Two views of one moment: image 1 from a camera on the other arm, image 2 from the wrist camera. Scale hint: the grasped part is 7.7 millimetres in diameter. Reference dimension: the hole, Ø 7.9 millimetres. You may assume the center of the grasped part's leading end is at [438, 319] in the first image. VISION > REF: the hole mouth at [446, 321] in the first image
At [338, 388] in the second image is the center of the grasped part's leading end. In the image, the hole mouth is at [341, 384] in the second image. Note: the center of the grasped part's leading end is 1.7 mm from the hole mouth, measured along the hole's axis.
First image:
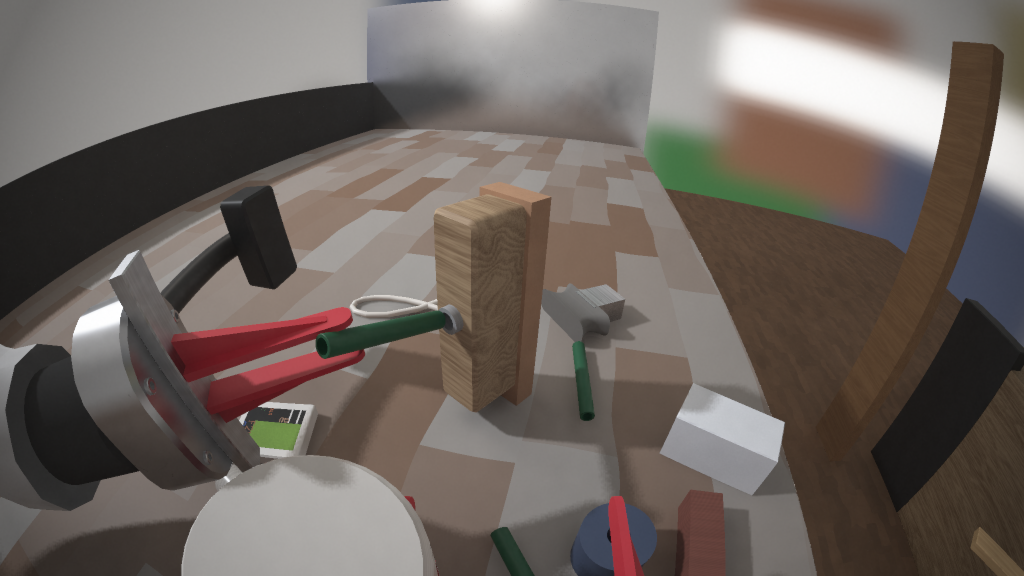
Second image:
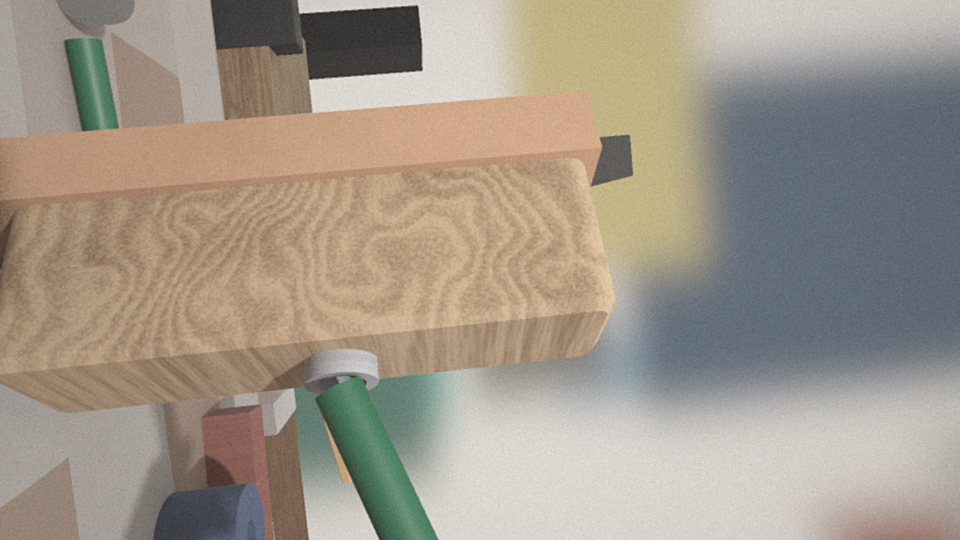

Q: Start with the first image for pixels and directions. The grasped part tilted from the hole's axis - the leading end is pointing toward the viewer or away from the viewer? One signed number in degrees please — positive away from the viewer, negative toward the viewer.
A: 23

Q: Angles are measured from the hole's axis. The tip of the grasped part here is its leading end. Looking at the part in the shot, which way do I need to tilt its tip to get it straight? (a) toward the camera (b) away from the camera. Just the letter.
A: a

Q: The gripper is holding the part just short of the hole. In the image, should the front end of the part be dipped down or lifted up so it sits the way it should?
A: up

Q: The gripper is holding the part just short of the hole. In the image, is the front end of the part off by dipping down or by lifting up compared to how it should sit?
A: down

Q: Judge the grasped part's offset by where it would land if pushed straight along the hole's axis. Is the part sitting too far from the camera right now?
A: Yes

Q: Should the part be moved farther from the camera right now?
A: No

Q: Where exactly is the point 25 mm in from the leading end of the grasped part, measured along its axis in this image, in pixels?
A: [396, 329]

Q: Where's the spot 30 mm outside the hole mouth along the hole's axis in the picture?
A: [385, 353]

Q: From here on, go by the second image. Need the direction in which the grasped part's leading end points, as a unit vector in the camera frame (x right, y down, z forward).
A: [-0.46, -0.86, 0.21]

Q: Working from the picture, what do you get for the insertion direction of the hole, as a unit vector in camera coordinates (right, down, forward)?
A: [-0.12, -0.89, 0.45]

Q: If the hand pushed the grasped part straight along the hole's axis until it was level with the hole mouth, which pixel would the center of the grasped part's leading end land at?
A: [338, 377]

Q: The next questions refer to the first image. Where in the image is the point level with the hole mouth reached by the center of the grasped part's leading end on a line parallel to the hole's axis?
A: [441, 318]

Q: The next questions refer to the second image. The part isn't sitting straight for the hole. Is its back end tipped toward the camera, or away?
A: Away

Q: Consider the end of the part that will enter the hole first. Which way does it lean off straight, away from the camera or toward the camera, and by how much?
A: Toward the camera, 8°
